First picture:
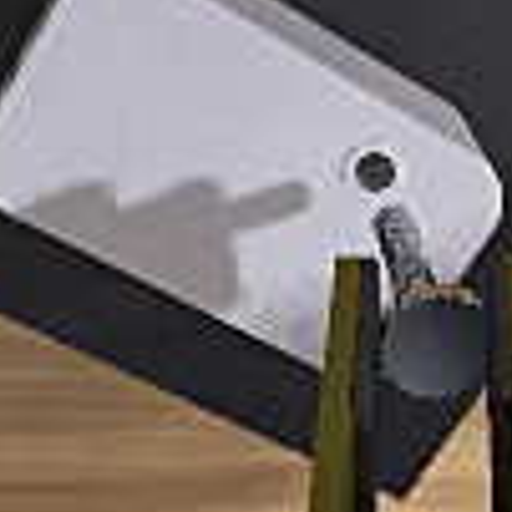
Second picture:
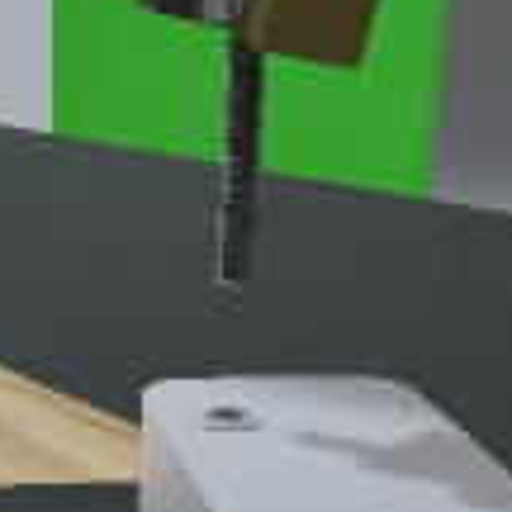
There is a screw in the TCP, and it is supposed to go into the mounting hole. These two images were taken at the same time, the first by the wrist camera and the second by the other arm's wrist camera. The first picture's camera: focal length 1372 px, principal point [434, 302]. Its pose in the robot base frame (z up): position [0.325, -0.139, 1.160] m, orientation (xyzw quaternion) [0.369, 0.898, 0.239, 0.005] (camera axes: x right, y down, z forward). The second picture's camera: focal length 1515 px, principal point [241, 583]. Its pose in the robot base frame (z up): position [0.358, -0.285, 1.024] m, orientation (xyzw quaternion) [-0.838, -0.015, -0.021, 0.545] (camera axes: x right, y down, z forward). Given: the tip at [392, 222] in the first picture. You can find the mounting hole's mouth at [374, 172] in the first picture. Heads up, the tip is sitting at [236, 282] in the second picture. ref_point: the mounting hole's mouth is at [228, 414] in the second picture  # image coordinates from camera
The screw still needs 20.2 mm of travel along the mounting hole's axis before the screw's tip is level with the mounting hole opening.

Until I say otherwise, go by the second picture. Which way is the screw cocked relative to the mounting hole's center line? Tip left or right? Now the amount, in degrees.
0°
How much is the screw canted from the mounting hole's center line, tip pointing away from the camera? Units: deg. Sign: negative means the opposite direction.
0
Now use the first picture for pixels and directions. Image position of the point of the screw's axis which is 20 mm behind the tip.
[412, 278]
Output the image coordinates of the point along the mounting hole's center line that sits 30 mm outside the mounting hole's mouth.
[401, 246]
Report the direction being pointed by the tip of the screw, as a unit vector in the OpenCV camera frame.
[-0.17, -0.43, 0.89]
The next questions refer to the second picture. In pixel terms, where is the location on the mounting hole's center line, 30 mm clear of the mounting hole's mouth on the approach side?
[238, 214]
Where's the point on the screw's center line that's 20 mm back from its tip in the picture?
[243, 141]
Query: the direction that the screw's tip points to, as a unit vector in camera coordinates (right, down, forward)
[-0.05, 0.91, 0.40]
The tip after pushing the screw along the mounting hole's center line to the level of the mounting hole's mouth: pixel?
[229, 414]
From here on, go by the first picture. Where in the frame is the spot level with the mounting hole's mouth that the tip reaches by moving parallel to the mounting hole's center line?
[374, 174]
